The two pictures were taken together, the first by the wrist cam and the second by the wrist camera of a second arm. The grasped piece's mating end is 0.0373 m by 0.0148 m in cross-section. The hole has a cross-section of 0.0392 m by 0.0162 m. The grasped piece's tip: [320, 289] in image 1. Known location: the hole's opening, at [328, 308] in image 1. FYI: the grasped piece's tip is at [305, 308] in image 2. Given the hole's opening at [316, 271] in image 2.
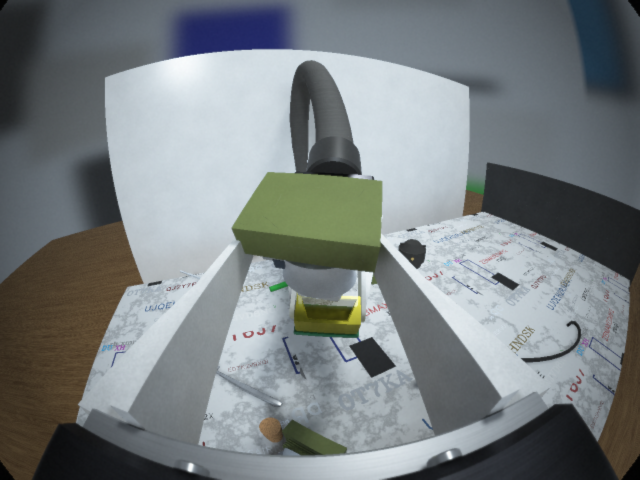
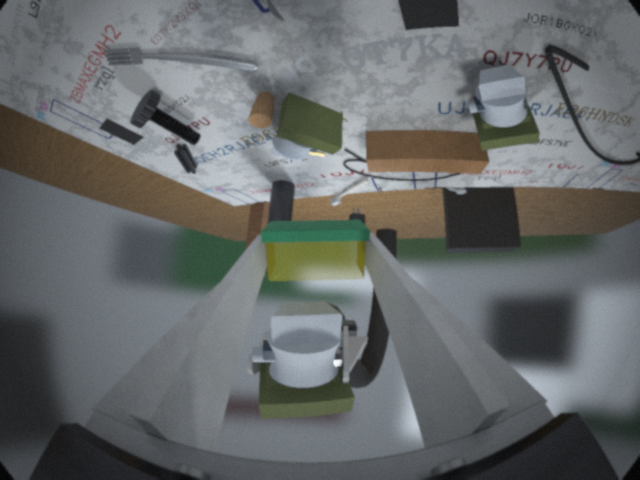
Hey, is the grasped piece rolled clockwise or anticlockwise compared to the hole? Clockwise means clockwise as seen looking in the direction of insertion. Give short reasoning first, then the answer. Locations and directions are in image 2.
Across its leading end, its midline runs from [273, 309] to [336, 307]
Matched to the hole, that would run from [273, 306] to [337, 309]
So it's rolled about 8° clockwise
So: Clockwise
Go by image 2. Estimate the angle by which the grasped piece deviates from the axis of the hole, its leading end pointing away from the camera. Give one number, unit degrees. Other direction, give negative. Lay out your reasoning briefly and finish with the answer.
Leading end at [305, 308]
50 mm back along its center line: [303, 372]
If it were straight, that would be at [308, 373]
The difference has a component of 0.2 px further from the camera
At about 1.06 px/mm, that's 0.2 / 1.06 = 0.2 mm
Its tail end leans asin(0.2 / 50) = 0° that way
So: 0
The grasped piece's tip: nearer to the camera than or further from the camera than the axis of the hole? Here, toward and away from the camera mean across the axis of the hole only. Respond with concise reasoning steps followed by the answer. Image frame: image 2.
Image 2: leading end at [305, 308], hole at [316, 271]
Image 1: leading end at [320, 289], hole at [328, 308]
Let g be the gap along the axis, d the offset away from image 2's camera, and s the offset to the right in image 2
s ≈ -6.2 mm
In image 2 it looks 19.9 mm out along the axis: 0.93 g - 0.37 d - 0.01 s = 19.9
In image 1 it looks 12.1 mm out along the axis: 0.44 g - 0.9 d + 0.02 s = 12.1
Solving: g = 19.8 mm, d = -3.9 mm
So: Nearer
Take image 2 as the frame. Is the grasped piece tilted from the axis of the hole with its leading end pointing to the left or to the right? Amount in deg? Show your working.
Leading end at [305, 308]
50 mm back along its center line: [303, 372]
If it were straight, that would be at [308, 373]
The difference has a component of 4.9 px to the left
At about 1.56 px/mm, that's 4.9 / 1.56 = 3.1 mm
Its tail end leans asin(3.1 / 50) = 4° that way, so its leading end points to the right
So: Right, 4°
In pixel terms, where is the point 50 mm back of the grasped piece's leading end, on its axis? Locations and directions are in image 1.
[315, 236]
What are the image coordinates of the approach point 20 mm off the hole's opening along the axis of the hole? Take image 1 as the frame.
[329, 295]
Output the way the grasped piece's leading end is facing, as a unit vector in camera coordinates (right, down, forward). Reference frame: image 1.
[0.05, 0.68, 0.73]
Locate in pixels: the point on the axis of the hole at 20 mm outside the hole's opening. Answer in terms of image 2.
[316, 304]
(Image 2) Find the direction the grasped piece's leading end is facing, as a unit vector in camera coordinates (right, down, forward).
[0.05, -0.97, -0.23]
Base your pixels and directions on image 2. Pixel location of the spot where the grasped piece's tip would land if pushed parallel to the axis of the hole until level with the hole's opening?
[304, 275]
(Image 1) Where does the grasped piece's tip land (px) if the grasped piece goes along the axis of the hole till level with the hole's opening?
[320, 303]
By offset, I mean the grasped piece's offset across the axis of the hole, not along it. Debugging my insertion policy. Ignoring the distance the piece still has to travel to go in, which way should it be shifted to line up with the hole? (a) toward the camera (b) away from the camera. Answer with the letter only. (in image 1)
a
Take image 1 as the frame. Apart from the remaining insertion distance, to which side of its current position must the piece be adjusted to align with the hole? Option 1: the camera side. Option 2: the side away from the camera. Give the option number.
1
